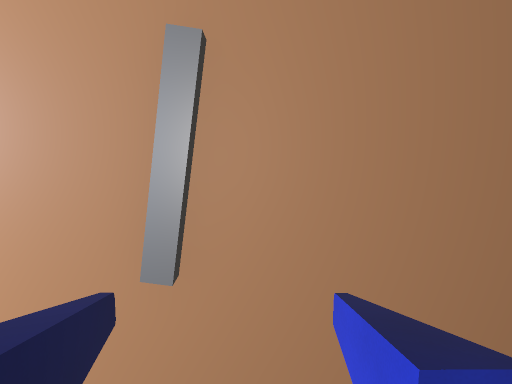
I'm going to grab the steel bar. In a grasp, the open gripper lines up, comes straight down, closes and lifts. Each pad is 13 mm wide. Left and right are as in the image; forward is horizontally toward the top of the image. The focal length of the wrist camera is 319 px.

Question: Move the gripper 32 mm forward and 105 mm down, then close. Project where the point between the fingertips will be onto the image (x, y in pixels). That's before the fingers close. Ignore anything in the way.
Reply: [236, 193]

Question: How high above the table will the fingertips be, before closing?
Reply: 6 mm

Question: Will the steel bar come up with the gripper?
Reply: No.
